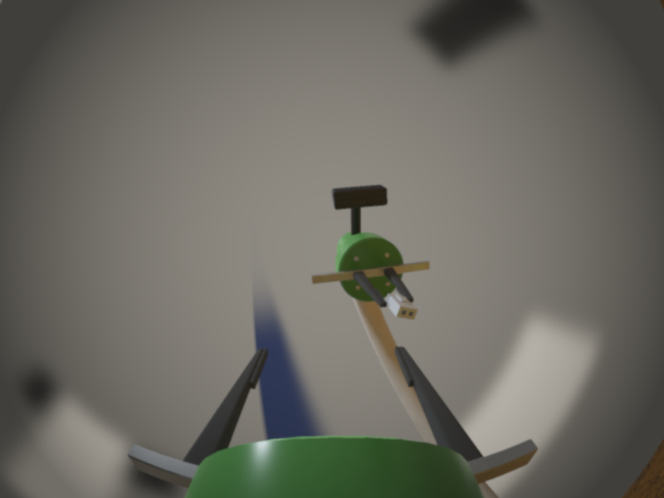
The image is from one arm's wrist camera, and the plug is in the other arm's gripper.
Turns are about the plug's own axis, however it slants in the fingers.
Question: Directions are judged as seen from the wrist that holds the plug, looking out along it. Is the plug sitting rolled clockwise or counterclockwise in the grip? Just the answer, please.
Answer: counterclockwise
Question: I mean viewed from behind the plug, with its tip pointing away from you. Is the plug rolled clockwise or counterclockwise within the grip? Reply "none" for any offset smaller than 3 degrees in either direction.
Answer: counterclockwise
